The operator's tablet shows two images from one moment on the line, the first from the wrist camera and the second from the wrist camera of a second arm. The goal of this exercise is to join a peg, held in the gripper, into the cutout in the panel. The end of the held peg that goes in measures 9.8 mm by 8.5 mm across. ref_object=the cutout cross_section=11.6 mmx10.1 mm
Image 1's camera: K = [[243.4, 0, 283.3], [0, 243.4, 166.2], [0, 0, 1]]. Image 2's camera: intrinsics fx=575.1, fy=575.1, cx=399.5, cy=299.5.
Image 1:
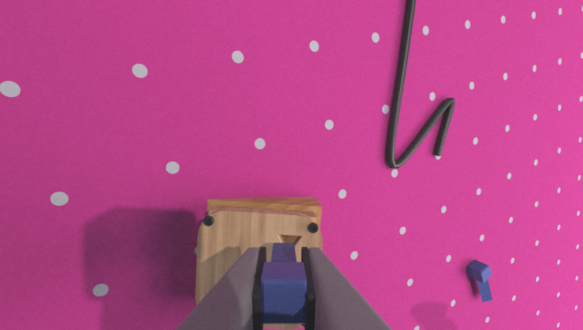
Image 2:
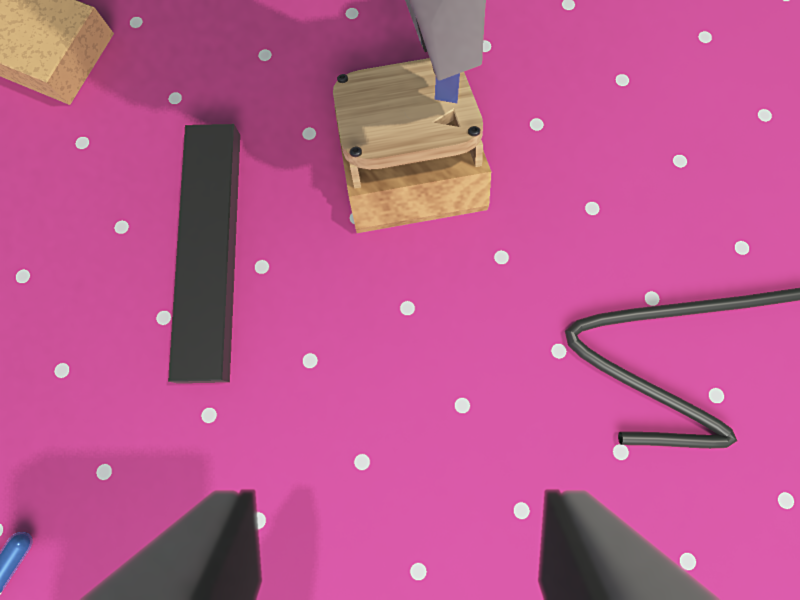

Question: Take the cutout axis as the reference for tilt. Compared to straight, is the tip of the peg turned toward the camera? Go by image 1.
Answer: No

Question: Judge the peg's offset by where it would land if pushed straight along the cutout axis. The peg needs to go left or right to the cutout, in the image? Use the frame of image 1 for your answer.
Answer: Right
